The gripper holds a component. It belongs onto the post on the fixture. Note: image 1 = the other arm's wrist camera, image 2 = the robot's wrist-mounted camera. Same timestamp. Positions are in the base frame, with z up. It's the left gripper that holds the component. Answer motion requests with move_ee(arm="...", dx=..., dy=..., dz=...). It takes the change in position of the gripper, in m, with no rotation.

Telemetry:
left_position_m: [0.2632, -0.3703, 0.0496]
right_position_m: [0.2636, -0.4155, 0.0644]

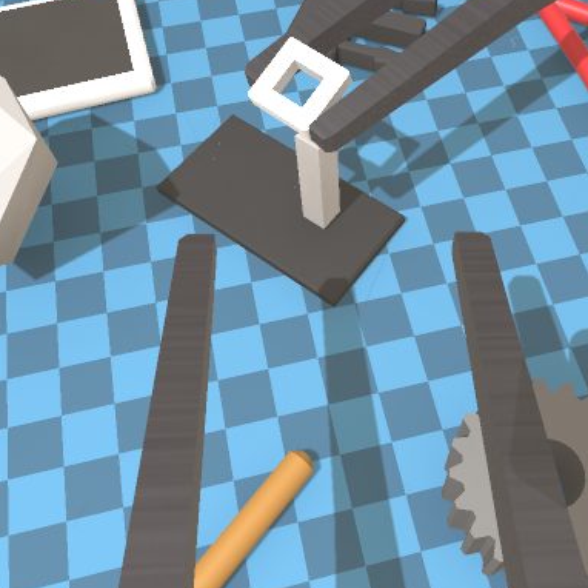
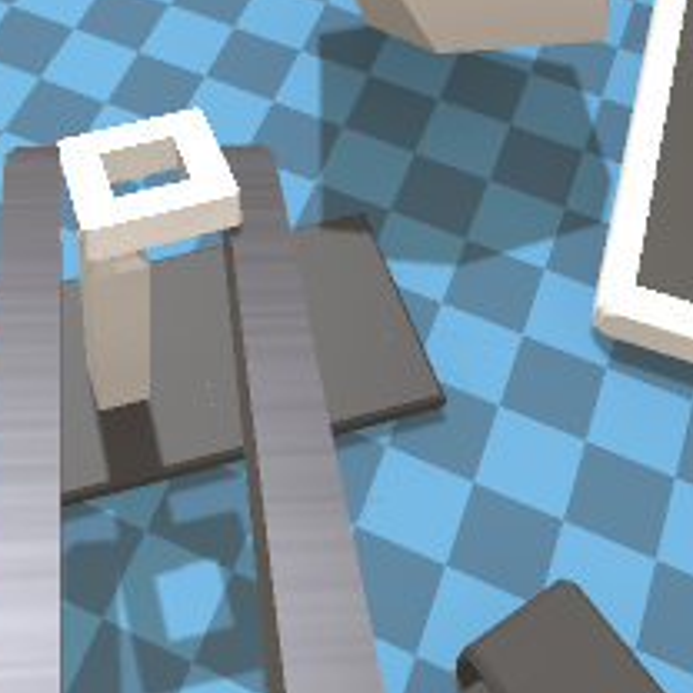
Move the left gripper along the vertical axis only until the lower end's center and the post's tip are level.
move_ee(arm="left", dx=0.0000, dy=0.0000, dz=-0.0091)
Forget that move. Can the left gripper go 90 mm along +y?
move_ee(arm="left", dx=0.0000, dy=0.0900, dz=0.0000)
